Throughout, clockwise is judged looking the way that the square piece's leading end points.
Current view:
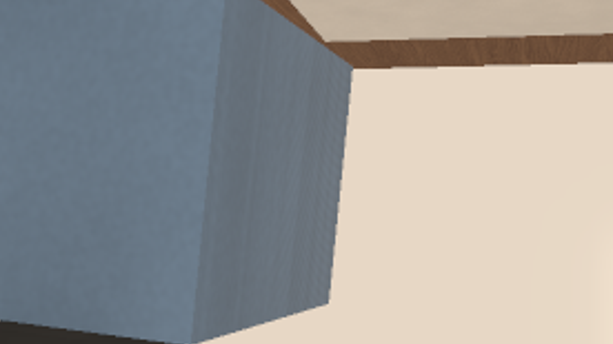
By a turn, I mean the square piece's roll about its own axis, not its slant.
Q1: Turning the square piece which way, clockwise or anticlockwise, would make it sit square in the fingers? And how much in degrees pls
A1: 6° anticlockwise
